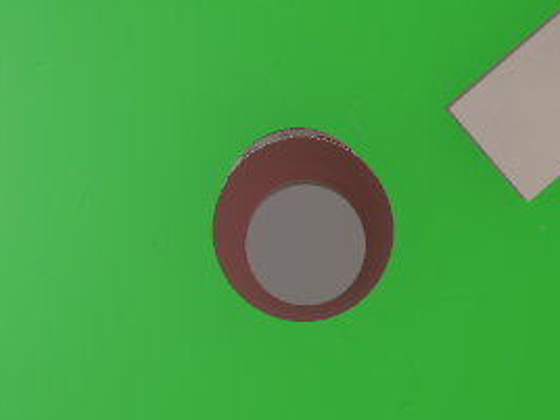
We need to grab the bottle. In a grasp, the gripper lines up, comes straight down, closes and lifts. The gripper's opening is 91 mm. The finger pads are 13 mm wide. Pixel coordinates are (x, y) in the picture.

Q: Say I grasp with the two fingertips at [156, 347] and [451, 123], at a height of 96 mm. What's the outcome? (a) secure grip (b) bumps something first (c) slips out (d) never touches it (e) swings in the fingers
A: a
